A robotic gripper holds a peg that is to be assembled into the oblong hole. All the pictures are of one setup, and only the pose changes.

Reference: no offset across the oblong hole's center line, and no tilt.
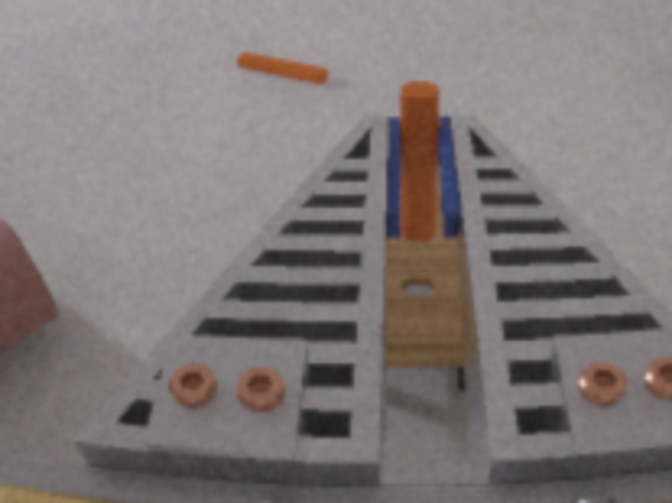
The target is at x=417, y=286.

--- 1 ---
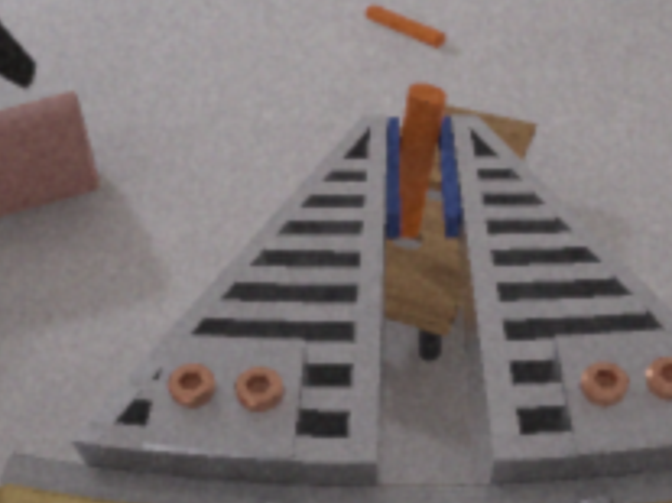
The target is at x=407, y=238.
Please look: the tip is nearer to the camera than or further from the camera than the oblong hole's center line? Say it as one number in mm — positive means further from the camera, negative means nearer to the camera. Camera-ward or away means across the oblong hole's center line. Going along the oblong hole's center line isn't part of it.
-2.7

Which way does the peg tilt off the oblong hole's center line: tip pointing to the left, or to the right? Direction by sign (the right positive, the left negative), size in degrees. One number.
-7.5
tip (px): x=402, y=228
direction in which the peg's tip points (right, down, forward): [-0.13, 0.80, 0.59]

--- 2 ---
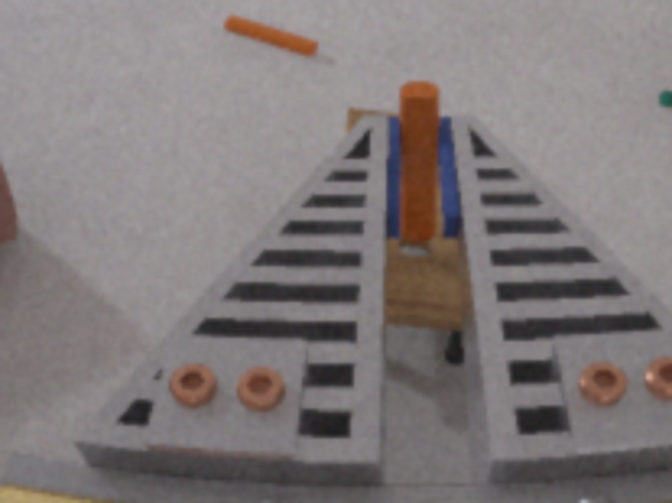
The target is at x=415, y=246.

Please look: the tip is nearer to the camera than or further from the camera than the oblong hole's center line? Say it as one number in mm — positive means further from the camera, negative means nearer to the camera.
0.0

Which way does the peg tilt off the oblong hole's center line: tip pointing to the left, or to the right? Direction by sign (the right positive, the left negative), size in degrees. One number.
8.6
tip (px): x=418, y=233
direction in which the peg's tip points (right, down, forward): [0.00, 0.83, 0.55]

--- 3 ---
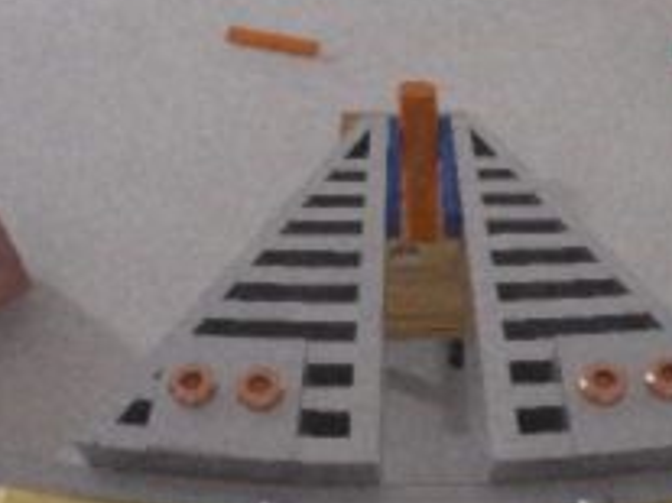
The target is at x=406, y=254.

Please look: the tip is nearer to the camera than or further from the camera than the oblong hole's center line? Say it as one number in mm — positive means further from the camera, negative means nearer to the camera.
1.5

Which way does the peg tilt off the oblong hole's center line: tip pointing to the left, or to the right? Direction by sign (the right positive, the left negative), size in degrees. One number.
2.6
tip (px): x=423, y=234
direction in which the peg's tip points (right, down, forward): [0.05, 0.84, 0.54]

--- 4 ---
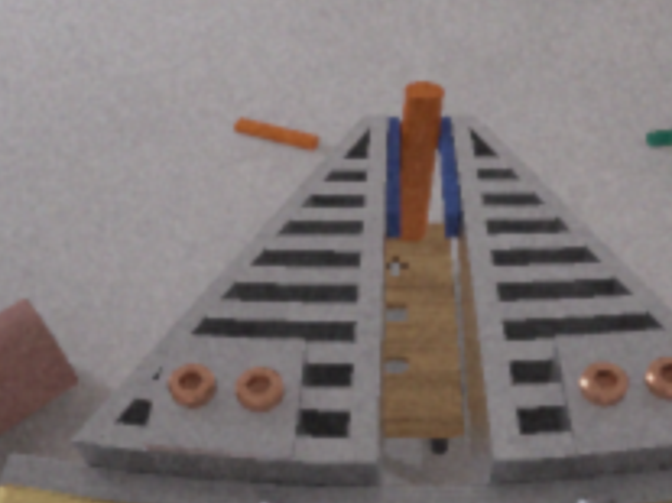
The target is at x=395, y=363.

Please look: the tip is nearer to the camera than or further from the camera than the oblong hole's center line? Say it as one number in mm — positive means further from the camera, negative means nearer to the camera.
-1.1

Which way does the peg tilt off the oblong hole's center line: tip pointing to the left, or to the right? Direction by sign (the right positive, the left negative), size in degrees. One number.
-4.8
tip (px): x=409, y=233
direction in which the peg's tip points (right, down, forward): [-0.08, 0.83, 0.55]

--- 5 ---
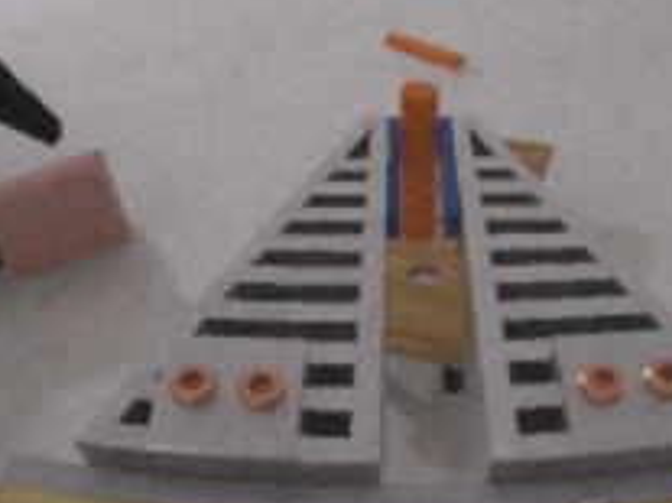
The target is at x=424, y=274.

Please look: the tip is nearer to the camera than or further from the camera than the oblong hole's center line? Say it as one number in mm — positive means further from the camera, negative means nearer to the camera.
0.0

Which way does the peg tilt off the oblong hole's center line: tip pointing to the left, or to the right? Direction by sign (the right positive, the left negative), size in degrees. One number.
-5.9
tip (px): x=418, y=233
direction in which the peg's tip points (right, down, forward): [0.00, 0.83, 0.55]

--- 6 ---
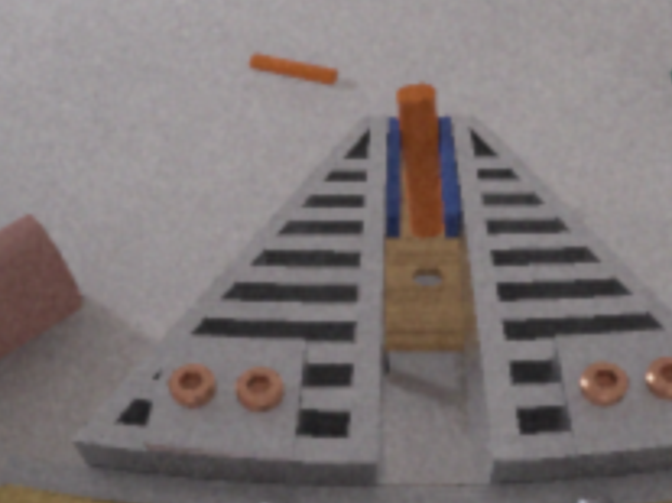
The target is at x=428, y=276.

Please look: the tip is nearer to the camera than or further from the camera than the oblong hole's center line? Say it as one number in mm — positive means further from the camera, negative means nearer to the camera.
-7.0

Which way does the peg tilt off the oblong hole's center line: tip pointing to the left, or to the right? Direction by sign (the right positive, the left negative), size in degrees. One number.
4.1
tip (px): x=427, y=228
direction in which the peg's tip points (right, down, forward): [0.08, 0.80, 0.60]

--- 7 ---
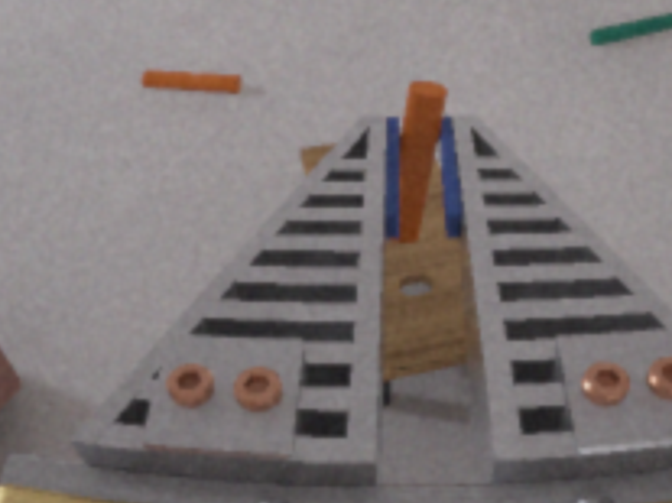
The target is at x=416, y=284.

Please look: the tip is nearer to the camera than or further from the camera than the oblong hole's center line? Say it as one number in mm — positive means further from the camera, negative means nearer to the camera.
6.0

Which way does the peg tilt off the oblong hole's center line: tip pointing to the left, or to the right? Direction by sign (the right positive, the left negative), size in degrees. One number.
-8.1
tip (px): x=401, y=234
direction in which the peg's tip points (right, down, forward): [-0.14, 0.84, 0.52]
